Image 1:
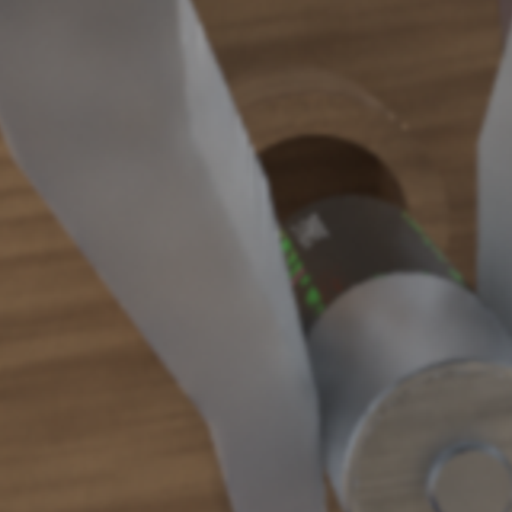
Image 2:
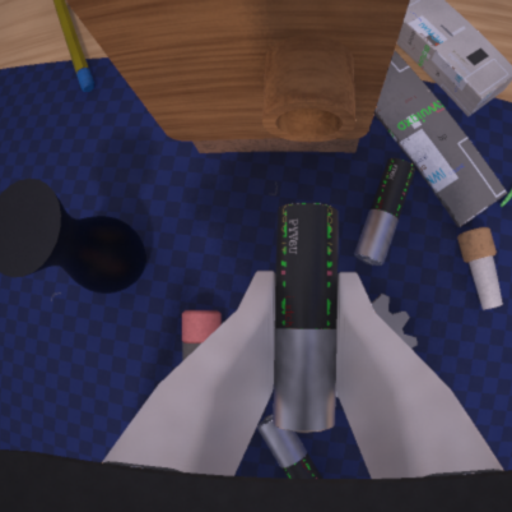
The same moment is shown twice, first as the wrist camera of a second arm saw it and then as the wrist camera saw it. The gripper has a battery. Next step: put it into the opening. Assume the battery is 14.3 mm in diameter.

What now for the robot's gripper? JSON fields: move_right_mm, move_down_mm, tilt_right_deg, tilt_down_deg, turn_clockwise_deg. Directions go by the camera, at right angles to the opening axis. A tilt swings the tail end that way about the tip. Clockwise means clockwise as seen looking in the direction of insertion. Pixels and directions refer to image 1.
{"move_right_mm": 0.2, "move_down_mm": 0.1, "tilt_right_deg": 0, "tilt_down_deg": 0, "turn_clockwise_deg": 0}
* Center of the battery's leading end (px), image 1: (348, 286)
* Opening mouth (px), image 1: (314, 229)
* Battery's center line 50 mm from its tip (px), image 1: (469, 482)
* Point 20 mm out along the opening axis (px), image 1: (346, 280)
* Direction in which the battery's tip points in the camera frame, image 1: [-0.03, -0.14, 0.99]
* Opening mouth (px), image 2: (309, 123)
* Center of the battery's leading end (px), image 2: (307, 210)
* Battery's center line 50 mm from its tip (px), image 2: (303, 425)
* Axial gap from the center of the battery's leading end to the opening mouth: 22.5 mm
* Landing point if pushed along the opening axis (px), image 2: (308, 123)
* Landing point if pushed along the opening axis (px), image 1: (312, 228)
